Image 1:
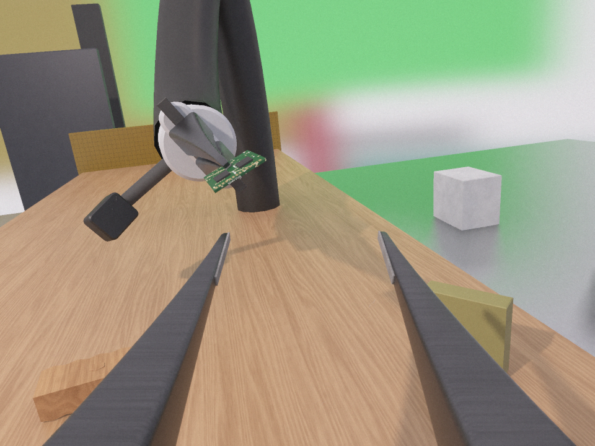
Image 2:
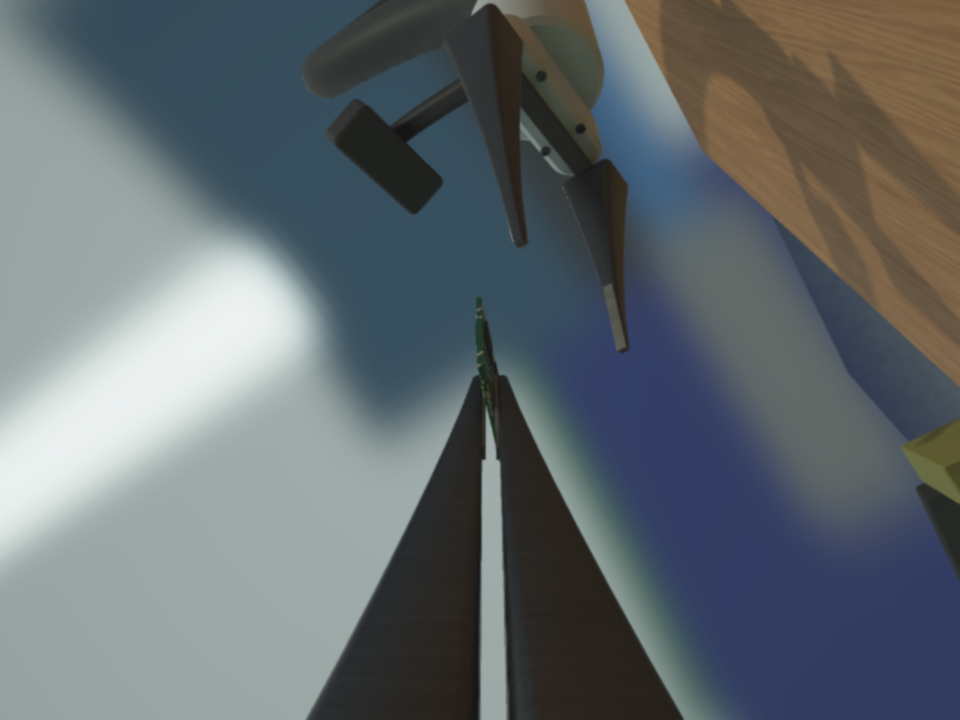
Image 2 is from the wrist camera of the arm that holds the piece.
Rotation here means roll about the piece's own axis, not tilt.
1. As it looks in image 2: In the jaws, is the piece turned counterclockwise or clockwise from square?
Counterclockwise

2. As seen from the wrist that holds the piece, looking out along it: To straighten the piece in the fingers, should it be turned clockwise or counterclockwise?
Clockwise
